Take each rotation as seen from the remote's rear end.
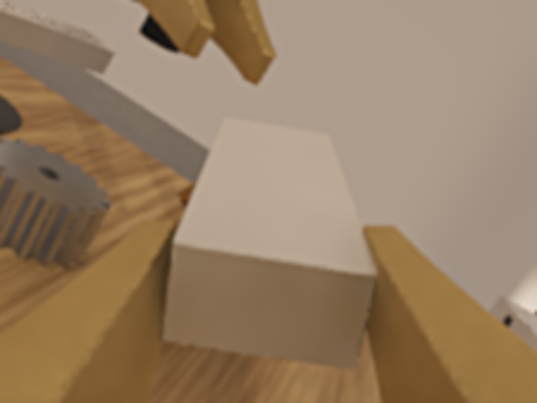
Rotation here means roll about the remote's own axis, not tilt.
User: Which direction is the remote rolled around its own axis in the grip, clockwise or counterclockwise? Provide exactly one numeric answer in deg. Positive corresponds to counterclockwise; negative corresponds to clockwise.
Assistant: -8.3
